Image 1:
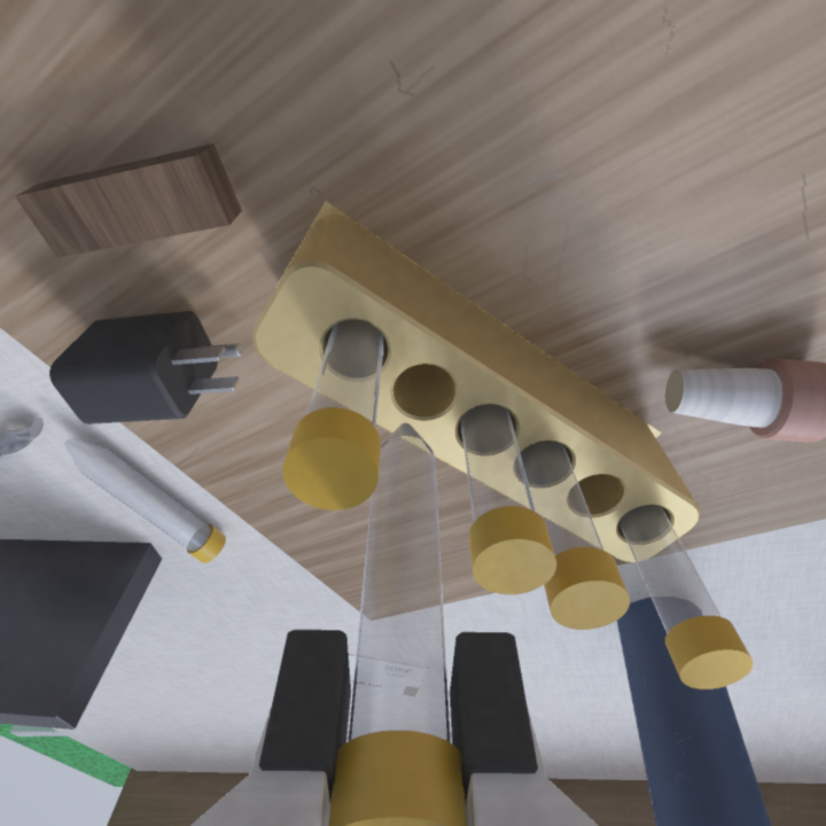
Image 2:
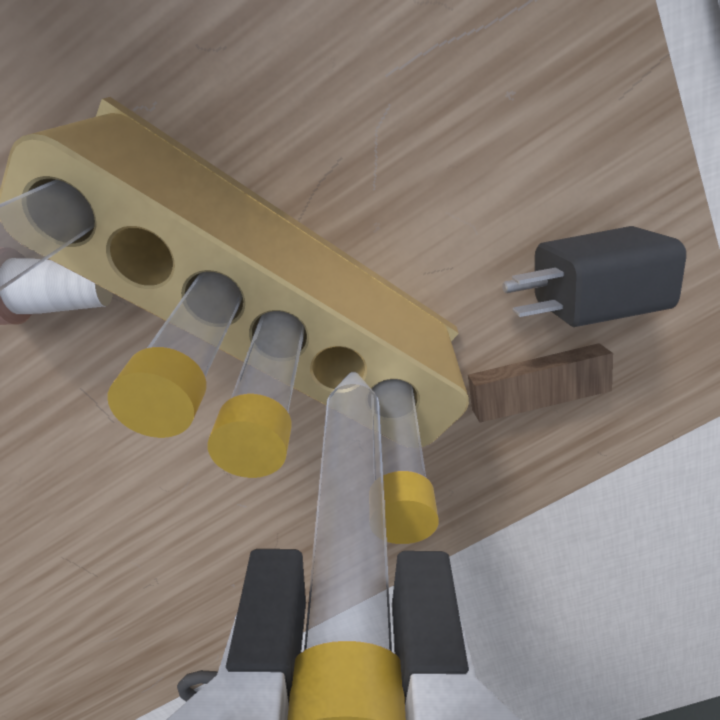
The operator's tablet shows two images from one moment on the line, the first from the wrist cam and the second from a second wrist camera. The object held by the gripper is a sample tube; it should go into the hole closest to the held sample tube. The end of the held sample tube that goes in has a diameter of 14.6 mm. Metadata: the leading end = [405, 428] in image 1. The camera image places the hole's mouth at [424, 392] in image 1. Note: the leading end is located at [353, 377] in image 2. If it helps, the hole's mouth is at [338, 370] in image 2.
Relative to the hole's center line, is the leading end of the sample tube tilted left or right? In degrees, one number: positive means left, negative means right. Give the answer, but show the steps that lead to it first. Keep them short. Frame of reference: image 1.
Leading end at [405, 428]
50 mm back along its center line: [402, 586]
If it were straight, that would be at [402, 586]
The difference has a component of 0.0 px left
At about 5.42 px/mm, that's 0.0 / 5.42 = 0.0 mm
Its rear end leans asin(0.0 / 50) = 0° that way
Answer: 0
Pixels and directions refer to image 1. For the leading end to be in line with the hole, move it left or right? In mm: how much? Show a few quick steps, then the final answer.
Leading end at [405, 428], hole at [424, 392]
Gap along the axis ≈ 10.3 mm
Pushed straight in, it lands at [406, 406]
Its miss has a component of 18.4 px left
Scale that way ≈ 3.63 px/mm
Offset = 18.4 / 3.63 = 5.1 mm
Answer: right, 5.1 mm
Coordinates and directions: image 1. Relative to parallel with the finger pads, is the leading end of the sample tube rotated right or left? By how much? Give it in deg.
0°
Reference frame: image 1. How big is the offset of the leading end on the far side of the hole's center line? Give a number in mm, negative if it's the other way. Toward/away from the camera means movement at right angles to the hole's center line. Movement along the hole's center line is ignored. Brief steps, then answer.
Image 1: leading end at [405, 428], hole at [424, 392]
Image 2: leading end at [353, 377], hole at [338, 370]
Let g be the gap along the axis, d the offset away from image 1's camera, and s the offset to the right in image 1
s ≈ -5.1 mm
In image 1 it looks 9.2 mm out along the axis: 0.53 g + 0.85 d + 0.03 s = 9.2
In image 2 it looks 1.9 mm out along the axis: 0.58 g - 0.81 d + 0.07 s = 1.9
Solving: g = 10.3 mm, d = 4.6 mm
Answer: 4.6
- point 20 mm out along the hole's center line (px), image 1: [425, 436]
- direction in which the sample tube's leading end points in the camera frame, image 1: [0.00, -0.56, 0.83]
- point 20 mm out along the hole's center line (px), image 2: [335, 409]
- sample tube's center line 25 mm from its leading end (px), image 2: [352, 434]
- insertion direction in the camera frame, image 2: [0.00, -0.56, 0.83]
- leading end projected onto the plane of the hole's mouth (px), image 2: [353, 358]
